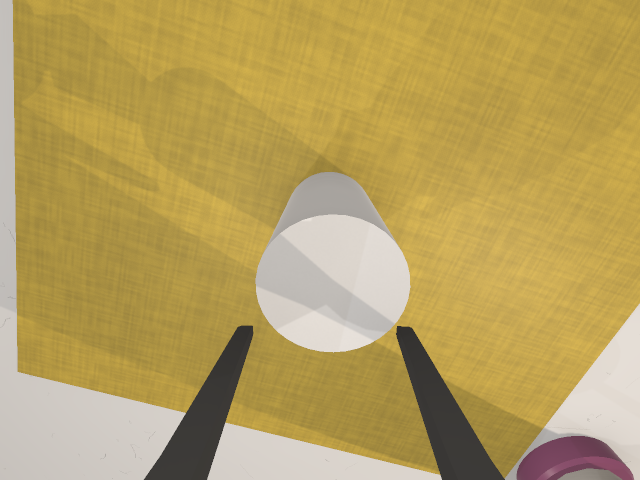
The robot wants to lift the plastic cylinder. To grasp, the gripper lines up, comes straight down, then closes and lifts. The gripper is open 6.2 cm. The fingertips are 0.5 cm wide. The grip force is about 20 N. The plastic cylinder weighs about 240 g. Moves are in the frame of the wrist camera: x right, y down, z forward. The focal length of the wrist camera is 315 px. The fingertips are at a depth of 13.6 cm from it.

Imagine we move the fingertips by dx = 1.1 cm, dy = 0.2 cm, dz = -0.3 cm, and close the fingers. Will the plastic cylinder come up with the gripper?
No.
